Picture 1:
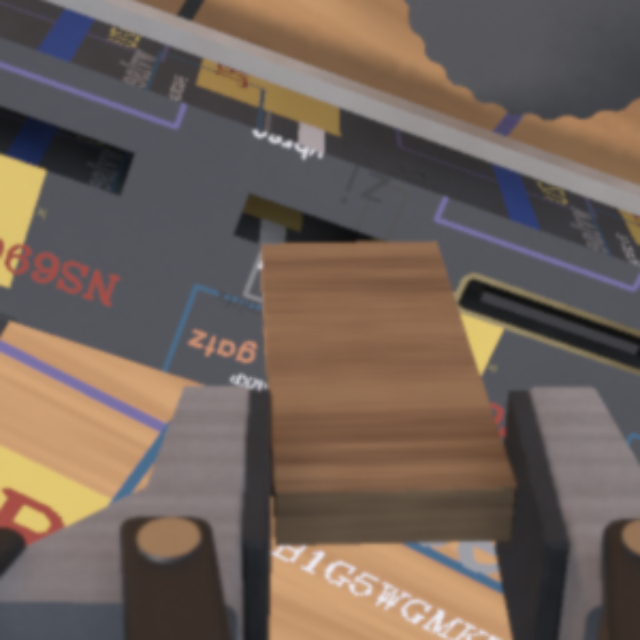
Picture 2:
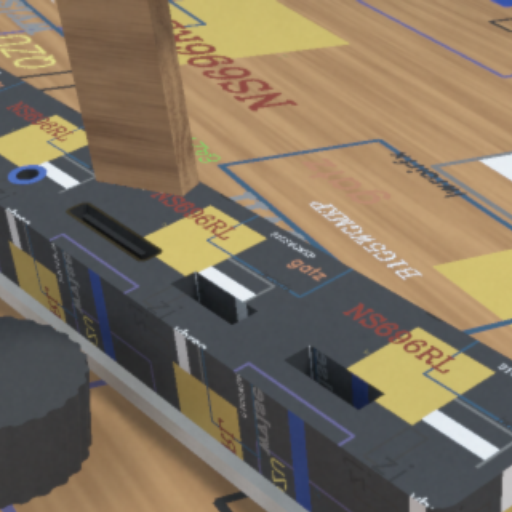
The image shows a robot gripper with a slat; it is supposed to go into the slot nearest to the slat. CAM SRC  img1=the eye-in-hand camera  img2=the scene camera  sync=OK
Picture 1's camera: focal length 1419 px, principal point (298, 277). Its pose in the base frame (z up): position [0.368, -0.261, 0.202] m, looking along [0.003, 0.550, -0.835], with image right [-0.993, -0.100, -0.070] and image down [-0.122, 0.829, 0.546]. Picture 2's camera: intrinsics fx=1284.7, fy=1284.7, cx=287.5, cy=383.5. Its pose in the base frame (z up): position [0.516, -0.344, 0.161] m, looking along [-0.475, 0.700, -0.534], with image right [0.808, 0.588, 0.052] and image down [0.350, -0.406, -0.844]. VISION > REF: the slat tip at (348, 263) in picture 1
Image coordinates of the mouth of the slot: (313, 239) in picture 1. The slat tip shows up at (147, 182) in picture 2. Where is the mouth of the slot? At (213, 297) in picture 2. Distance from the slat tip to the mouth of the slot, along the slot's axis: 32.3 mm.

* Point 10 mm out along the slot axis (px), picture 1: (313, 268)
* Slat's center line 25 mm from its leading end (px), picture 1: (367, 366)
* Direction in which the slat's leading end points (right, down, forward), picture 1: [-0.05, -0.43, 0.90]
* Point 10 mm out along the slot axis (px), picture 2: (207, 257)
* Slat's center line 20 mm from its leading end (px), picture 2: (128, 84)
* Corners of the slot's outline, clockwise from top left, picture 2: (169, 283), (195, 270), (258, 311), (231, 325)
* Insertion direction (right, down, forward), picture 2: [0.07, 0.78, 0.62]
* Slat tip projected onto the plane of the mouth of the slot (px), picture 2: (169, 318)
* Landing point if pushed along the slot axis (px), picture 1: (344, 170)

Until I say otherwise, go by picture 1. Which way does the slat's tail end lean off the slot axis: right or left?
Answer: Right

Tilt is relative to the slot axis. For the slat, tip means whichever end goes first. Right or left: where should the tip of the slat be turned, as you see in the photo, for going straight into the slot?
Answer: right

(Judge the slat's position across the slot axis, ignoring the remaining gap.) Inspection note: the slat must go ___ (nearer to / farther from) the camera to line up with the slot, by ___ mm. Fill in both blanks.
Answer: Farther from, 10 mm

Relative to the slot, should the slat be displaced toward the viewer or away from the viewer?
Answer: Away from the viewer

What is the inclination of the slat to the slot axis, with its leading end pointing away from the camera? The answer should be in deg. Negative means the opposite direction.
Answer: -1

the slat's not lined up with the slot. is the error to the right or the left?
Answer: to the right

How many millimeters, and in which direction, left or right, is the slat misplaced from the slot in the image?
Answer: 4 mm, right

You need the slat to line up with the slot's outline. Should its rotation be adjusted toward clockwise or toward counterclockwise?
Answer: It should be adjusted toward clockwise.

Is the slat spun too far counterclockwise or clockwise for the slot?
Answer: Counterclockwise
